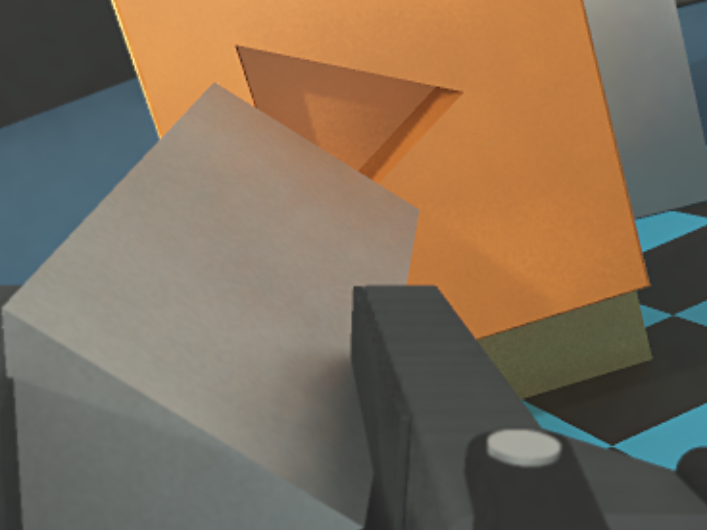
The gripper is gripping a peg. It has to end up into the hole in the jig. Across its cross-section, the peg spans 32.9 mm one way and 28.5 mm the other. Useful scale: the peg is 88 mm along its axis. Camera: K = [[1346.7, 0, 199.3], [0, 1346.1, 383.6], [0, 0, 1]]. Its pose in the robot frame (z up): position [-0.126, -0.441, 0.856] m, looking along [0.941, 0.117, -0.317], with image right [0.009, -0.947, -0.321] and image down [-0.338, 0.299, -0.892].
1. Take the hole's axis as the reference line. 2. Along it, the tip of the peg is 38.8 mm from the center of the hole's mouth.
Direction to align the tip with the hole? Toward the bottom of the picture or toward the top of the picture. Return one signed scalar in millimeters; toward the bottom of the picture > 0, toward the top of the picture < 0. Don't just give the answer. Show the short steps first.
Tip at (281, 202), hole at (334, 135)
Gap along the axis ≈ 38.8 mm
Pushed straight in, it lands at (270, 153)
Its miss has a component of 18.4 px toward the bottom of the picture
Scale that way ≈ 6.04 px/mm
Offset = 18.4 / 6.04 = 3.0 mm
Answer: -3.0

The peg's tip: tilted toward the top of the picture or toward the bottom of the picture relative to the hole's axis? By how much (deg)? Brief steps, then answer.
Tip at (281, 202)
50 mm back along its center line: (214, 334)
If it were straight, that would be at (304, 304)
The difference has a component of 33.3 px toward the bottom of the picture
At about 9.12 px/mm, that's 33.3 / 9.12 = 3.7 mm
Its back end leans asin(3.7 / 50) = 4° that way, so its tip points toward the top of the picture
Answer: 4° up

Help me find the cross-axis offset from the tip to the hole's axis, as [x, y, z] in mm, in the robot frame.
[0.0, -11.0, -0.5]

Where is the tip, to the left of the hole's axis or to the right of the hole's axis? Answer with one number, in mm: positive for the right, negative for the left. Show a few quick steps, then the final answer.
Tip at (281, 202), hole at (334, 135)
Gap along the axis ≈ 38.8 mm
Pushed straight in, it lands at (270, 153)
Its miss has a component of 63.8 px to the left
Scale that way ≈ 6.04 px/mm
Offset = 63.8 / 6.04 = 10.6 mm
Answer: -10.6

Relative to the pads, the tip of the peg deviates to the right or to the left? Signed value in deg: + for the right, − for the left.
11

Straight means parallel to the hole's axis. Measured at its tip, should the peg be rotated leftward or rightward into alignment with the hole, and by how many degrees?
Leftward, 11°

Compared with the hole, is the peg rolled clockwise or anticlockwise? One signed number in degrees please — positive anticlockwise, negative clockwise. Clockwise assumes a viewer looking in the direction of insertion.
-19

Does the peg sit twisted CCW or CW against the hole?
It sits twisted 19° CW.

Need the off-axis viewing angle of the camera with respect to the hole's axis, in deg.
11

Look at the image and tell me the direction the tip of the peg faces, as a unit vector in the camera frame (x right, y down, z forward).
[0.20, -0.40, 0.90]

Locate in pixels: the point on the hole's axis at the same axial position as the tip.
(358, 181)
